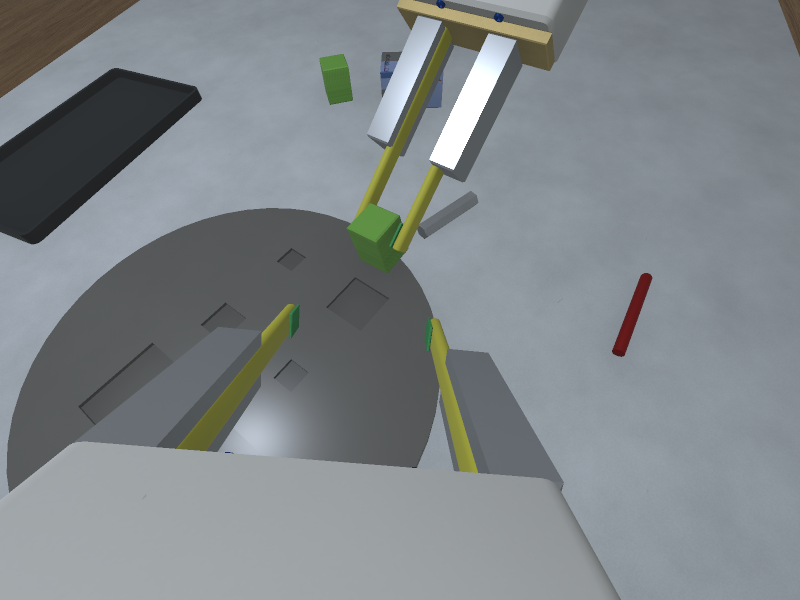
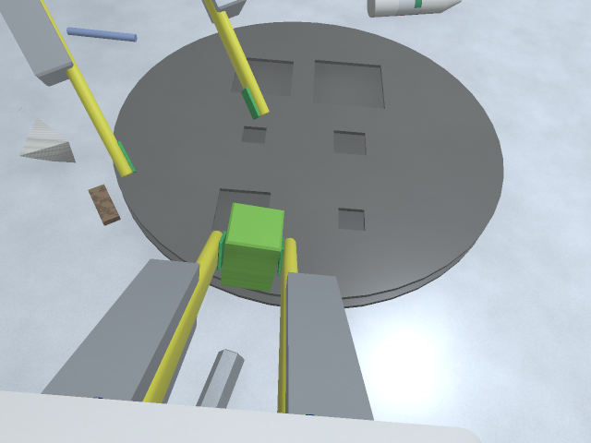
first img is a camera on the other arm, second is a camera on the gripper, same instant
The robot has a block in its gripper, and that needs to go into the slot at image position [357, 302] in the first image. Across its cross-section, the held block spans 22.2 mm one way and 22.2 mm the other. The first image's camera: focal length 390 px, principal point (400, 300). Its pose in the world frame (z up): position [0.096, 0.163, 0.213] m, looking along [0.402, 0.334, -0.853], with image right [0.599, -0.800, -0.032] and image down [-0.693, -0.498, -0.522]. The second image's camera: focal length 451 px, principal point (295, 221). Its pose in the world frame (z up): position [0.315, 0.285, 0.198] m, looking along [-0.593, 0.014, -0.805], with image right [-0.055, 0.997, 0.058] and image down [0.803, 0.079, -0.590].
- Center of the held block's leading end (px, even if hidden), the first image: (384, 255)
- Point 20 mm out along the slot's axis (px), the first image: (353, 284)
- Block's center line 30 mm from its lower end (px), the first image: (373, 223)
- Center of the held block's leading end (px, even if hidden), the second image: (248, 269)
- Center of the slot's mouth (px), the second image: (242, 210)
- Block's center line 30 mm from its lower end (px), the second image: (255, 227)
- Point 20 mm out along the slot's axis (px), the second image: (240, 185)
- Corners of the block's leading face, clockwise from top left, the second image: (228, 248), (271, 254), (268, 291), (222, 284)
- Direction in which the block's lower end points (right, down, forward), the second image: [-0.18, 0.65, 0.74]
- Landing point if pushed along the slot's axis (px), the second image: (248, 272)
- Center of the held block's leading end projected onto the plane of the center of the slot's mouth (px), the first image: (385, 258)
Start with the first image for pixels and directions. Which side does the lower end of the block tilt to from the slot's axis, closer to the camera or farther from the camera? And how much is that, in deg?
Closer, 2°
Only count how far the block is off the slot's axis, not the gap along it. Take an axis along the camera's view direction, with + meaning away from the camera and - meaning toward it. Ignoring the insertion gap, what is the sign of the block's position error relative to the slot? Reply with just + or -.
+
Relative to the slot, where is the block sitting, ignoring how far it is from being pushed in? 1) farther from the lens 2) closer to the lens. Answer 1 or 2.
1
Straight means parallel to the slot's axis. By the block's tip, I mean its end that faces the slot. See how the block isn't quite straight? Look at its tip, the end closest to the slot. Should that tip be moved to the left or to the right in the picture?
Left
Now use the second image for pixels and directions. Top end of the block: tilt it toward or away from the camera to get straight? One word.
toward
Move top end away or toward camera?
toward
